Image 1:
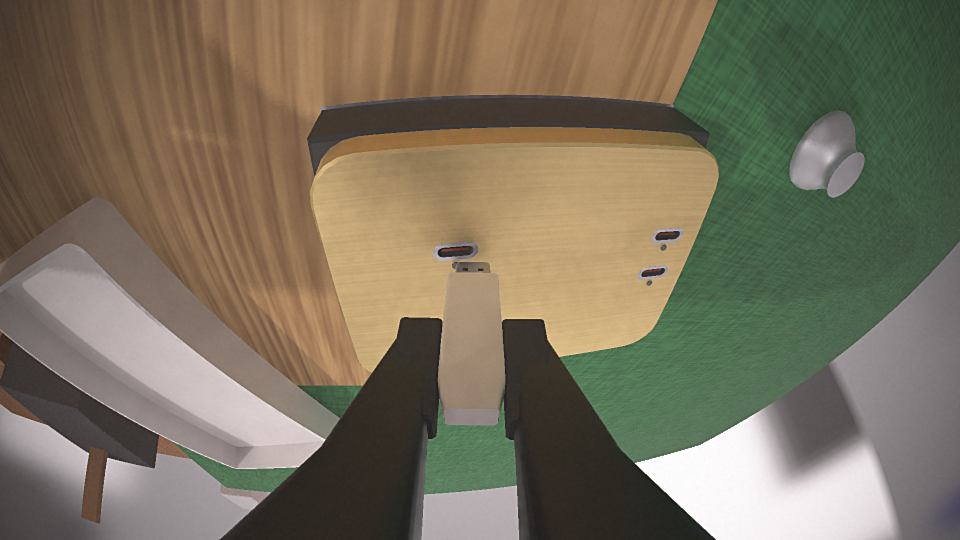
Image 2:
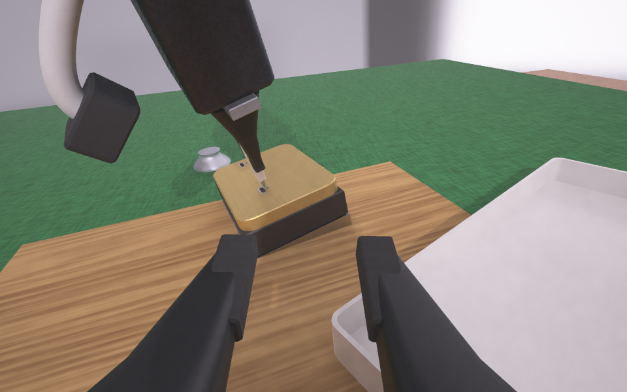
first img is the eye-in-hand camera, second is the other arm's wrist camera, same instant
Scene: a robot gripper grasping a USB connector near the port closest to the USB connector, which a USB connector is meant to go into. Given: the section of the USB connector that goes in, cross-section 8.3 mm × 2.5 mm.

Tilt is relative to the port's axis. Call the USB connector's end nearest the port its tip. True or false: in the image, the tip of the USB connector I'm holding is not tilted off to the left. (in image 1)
True

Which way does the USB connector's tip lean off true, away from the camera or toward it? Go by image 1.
Away

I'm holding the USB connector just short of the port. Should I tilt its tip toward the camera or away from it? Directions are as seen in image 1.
Toward the camera.

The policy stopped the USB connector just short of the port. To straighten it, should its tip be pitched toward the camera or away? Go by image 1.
Its tip should be pitched toward the camera.

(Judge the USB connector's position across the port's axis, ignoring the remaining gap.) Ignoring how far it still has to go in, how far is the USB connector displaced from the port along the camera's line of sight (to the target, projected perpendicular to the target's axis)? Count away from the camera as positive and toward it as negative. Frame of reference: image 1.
+4 mm

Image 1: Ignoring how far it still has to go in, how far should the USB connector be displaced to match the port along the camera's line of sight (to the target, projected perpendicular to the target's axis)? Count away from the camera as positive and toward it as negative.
-4 mm

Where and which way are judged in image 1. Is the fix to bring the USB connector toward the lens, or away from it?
Toward the lens, 4 mm.

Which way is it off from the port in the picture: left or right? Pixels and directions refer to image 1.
Right
